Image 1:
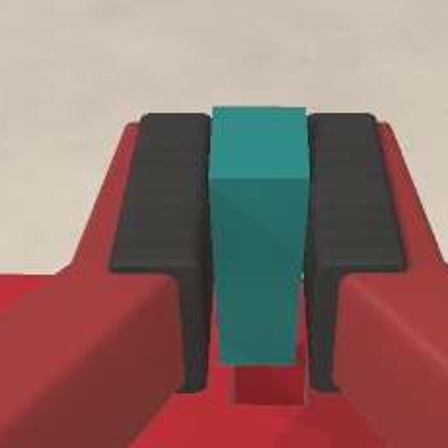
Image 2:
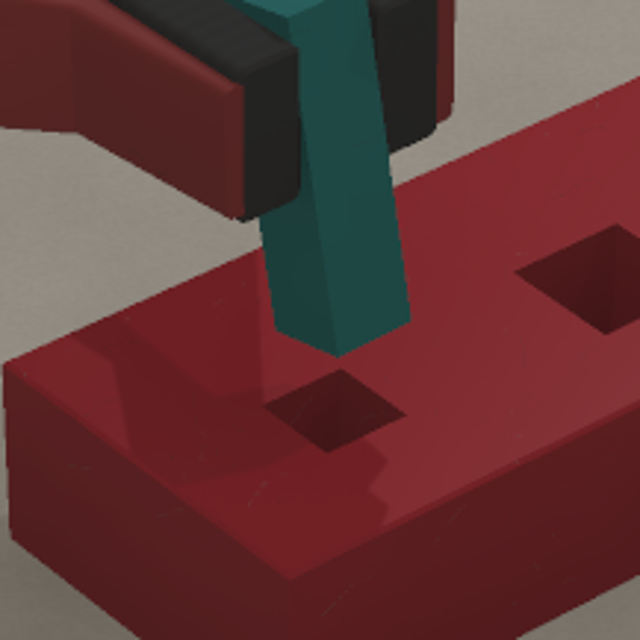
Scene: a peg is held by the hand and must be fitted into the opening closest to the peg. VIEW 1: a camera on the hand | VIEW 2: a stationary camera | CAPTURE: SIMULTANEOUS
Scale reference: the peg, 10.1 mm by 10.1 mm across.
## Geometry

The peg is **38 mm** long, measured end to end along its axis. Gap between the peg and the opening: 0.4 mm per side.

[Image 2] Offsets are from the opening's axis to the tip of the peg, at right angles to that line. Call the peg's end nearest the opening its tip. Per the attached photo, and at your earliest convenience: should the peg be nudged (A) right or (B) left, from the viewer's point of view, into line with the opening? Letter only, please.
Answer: B

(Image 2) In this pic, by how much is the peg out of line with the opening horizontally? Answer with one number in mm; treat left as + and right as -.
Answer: -1.0 mm

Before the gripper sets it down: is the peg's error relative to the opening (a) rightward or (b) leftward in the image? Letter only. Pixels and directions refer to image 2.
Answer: a

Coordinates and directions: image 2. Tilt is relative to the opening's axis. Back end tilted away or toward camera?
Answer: away

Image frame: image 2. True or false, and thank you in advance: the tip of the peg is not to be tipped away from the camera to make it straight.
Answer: False

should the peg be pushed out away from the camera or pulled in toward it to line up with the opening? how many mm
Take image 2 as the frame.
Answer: pulled in toward the camera, 1.7 mm

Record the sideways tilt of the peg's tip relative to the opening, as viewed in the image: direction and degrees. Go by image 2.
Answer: Right, 8°
